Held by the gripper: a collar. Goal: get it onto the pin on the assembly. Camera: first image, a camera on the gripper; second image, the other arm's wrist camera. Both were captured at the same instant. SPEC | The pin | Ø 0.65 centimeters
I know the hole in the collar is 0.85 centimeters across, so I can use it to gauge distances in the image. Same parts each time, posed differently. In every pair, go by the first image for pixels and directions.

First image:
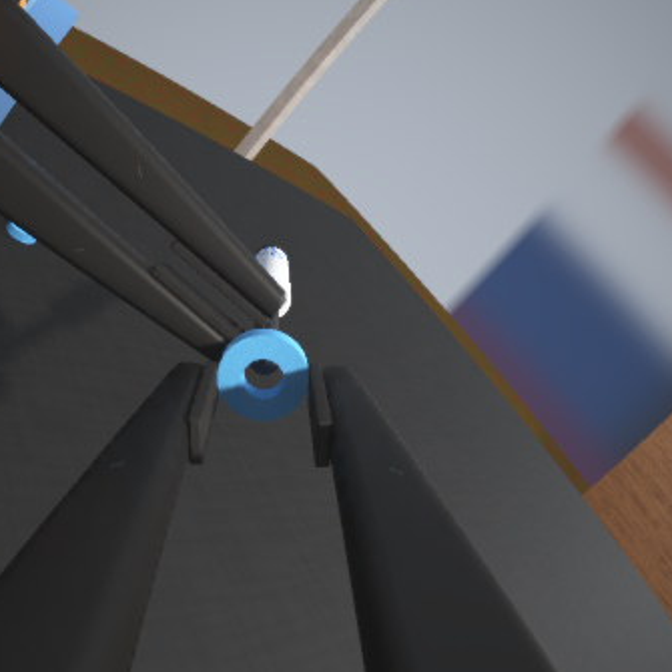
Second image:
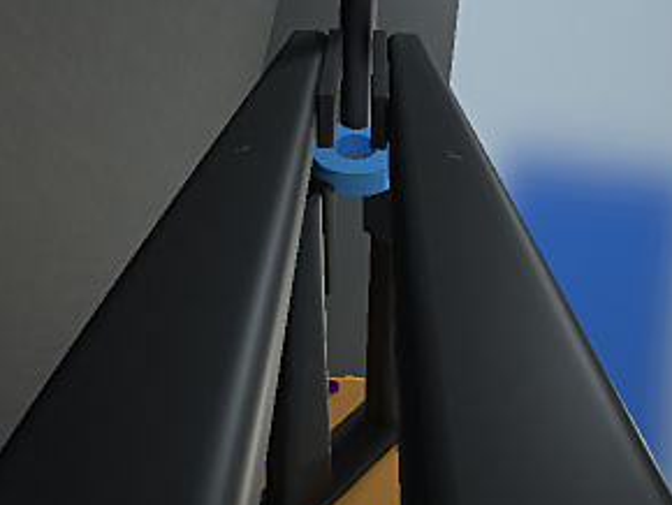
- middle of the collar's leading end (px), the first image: [263, 370]
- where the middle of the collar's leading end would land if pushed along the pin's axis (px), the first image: [264, 361]
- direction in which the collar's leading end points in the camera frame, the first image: [-0.01, -0.29, 0.96]

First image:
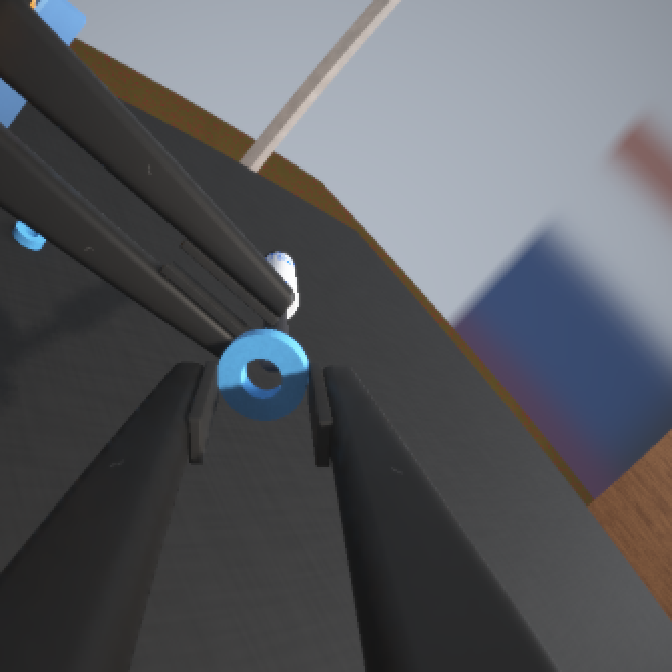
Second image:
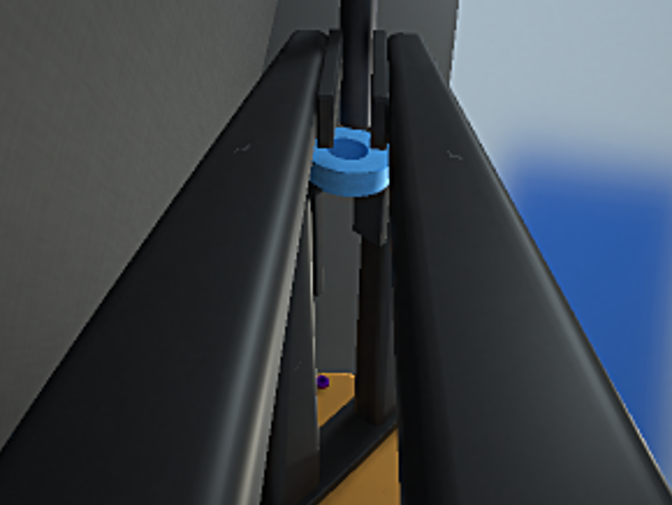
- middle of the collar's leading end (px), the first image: [265, 370]
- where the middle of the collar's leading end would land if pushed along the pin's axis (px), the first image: [266, 361]
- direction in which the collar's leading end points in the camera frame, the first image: [0.14, -0.28, 0.95]
